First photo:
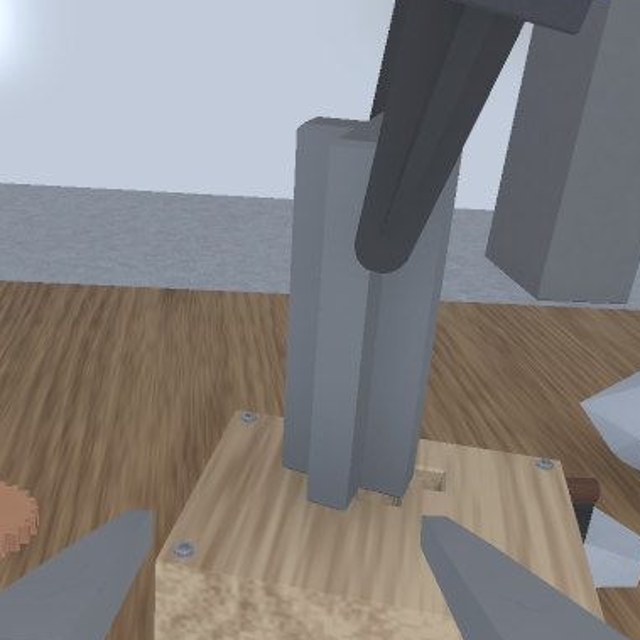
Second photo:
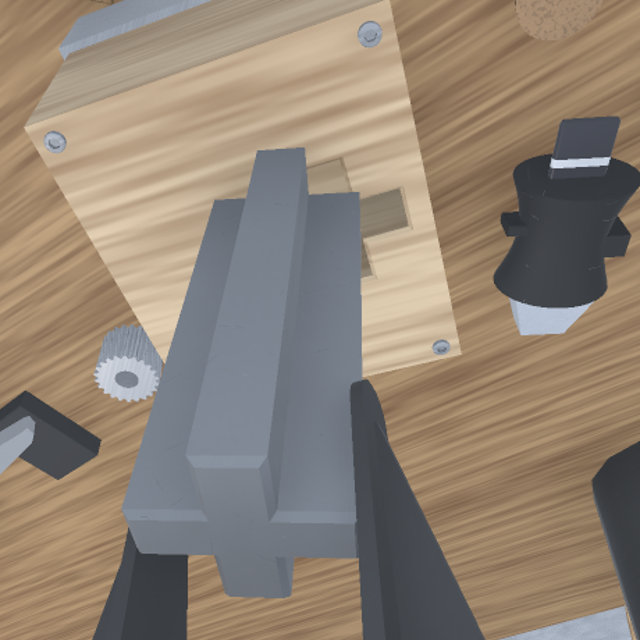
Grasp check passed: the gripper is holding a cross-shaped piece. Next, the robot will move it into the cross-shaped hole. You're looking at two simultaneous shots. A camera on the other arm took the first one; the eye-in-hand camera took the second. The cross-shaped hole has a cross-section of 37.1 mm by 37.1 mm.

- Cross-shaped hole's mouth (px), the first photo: [380, 470]
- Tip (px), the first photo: [346, 474]
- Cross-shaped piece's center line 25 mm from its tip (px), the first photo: [353, 400]
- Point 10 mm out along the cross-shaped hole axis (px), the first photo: [385, 441]
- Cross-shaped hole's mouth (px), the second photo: [335, 229]
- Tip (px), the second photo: [288, 213]
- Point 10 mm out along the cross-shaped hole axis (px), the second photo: [338, 250]
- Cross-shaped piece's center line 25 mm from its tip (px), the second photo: [280, 269]
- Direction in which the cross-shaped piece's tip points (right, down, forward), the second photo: [0.10, -0.66, 0.74]
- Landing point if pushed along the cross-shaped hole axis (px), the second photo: [288, 209]
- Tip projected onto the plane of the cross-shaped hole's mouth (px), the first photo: [345, 481]

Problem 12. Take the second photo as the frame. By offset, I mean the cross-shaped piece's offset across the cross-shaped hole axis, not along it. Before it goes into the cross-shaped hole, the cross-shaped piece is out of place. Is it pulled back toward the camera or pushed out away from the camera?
Pulled back

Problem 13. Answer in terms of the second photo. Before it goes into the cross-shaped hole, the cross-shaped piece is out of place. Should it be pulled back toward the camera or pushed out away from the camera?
Pushed out

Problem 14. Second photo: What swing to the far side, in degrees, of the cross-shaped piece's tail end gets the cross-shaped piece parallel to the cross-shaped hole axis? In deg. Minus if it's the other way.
1

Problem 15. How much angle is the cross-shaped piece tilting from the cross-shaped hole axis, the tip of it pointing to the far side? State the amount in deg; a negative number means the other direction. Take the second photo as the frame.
1

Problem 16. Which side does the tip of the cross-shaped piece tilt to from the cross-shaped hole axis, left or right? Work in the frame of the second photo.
Right

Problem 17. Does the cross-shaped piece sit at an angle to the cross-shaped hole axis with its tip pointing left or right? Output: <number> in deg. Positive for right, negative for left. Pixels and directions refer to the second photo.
5

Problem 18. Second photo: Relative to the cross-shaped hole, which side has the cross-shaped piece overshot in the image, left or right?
Left

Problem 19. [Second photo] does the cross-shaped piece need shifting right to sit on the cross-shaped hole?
yes

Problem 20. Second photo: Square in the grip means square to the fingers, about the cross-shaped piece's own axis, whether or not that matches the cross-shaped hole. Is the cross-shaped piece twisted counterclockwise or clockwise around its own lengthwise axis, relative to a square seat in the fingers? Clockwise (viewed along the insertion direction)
Clockwise

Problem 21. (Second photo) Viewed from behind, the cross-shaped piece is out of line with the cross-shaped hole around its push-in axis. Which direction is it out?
Clockwise

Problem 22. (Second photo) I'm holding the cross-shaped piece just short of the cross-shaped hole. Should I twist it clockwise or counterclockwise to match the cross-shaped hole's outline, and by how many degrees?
Counterclockwise, 12 degrees.
